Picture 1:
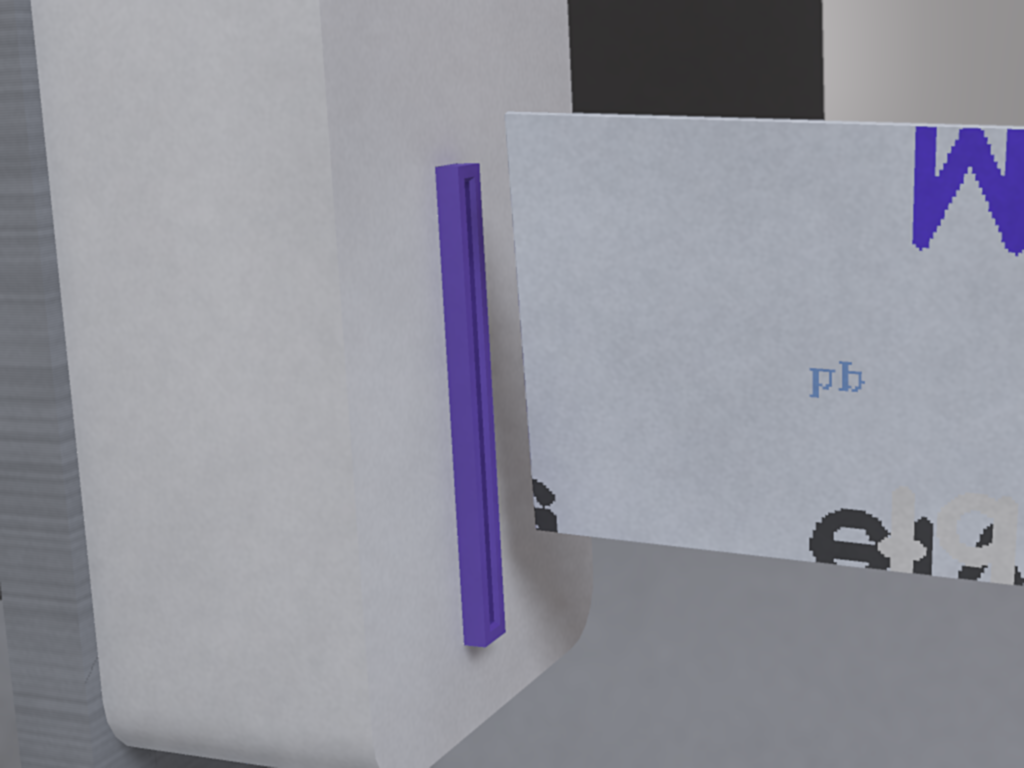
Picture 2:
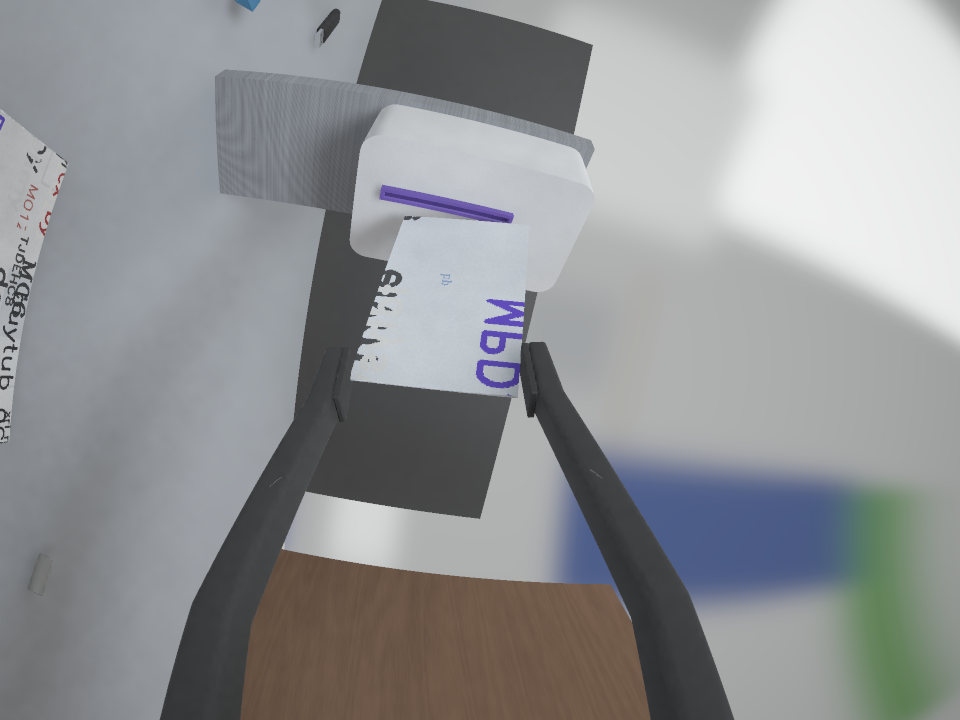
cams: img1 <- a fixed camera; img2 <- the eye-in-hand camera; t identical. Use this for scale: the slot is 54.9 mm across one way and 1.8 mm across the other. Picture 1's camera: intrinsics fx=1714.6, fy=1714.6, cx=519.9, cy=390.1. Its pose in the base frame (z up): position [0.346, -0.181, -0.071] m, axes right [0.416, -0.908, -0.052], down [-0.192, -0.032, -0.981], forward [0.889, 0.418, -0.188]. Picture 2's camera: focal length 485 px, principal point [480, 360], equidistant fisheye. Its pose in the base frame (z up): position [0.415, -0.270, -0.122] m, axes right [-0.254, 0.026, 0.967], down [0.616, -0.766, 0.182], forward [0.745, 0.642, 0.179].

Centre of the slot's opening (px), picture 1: [482, 408]
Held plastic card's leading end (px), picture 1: [521, 331]
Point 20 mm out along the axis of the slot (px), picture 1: [636, 414]
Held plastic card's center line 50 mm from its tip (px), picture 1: [948, 363]
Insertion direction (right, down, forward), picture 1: [-0.91, -0.03, 0.42]
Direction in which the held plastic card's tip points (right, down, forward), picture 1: [-0.94, -0.08, 0.33]
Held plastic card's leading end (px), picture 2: [466, 220]
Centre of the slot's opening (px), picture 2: [446, 207]
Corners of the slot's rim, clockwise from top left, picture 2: [386, 193], [506, 219], [505, 222], [385, 196]
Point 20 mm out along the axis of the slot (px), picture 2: [442, 233]
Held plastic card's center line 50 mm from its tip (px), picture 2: [448, 304]
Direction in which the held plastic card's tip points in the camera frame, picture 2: [0.11, -0.80, 0.59]
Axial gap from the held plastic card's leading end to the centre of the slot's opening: 5.3 mm
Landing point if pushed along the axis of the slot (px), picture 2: [467, 213]
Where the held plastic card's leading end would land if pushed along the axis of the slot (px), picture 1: [482, 331]

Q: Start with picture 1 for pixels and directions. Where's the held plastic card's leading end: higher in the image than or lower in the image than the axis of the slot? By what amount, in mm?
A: Higher, 9.4 mm

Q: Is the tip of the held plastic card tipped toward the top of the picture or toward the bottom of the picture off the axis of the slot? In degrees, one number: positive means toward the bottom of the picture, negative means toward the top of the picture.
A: -3

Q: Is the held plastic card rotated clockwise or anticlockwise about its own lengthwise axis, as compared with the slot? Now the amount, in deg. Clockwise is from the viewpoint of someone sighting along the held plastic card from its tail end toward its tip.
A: Anticlockwise, 13°

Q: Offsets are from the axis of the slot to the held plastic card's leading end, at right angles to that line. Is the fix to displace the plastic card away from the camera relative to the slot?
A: Yes

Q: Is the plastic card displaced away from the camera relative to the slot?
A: No

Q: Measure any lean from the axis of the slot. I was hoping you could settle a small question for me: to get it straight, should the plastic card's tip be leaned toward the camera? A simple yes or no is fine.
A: No

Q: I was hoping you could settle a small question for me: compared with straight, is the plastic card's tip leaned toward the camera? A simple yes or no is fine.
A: Yes

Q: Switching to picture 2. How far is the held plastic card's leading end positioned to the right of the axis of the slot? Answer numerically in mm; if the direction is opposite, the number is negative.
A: +9.2
